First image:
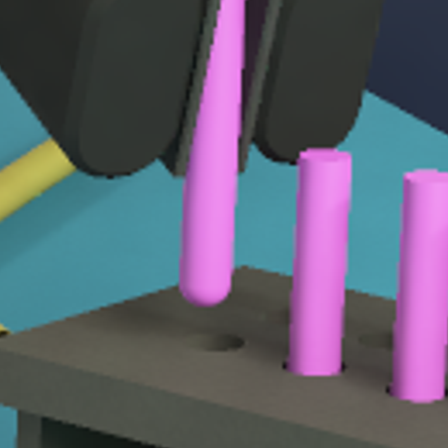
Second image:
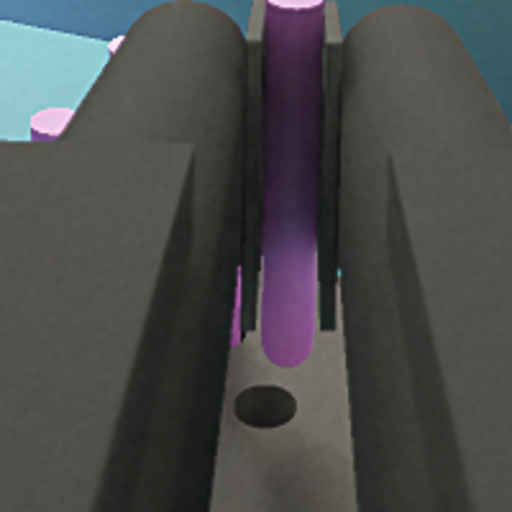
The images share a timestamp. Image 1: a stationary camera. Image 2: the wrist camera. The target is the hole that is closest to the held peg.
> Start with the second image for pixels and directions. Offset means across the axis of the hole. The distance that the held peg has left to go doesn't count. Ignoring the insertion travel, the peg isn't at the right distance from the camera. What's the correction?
Bring it closer to the camera.
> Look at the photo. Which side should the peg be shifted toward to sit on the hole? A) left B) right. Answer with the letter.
A
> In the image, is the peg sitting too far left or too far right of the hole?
Right
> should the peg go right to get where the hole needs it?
no
